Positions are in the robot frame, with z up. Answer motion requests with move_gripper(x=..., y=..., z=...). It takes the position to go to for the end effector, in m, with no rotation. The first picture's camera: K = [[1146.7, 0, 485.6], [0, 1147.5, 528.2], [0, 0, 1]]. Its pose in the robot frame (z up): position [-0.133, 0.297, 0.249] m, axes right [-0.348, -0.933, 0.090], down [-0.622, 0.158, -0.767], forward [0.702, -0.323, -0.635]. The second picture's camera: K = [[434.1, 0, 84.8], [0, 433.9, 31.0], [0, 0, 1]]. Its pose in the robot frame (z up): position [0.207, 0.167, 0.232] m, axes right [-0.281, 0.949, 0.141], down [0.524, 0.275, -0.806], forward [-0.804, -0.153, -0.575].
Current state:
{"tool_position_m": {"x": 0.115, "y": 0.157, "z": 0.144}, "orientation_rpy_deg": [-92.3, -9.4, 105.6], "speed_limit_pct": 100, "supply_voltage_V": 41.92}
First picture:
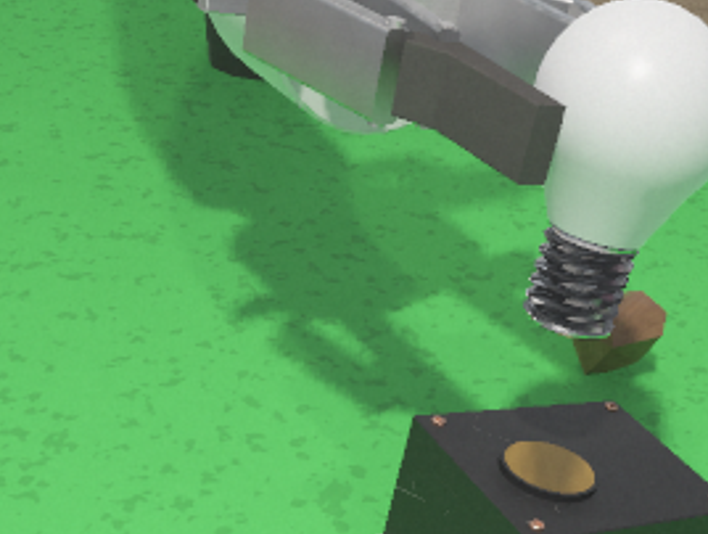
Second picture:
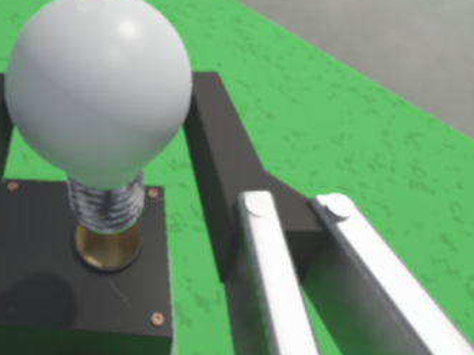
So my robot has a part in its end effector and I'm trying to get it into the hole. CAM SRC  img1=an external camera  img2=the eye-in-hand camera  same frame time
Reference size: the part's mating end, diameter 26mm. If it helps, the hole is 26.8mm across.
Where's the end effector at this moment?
{"x": 0.115, "y": 0.157, "z": 0.144}
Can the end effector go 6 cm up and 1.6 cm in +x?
move_gripper(x=0.131, y=0.157, z=0.204)
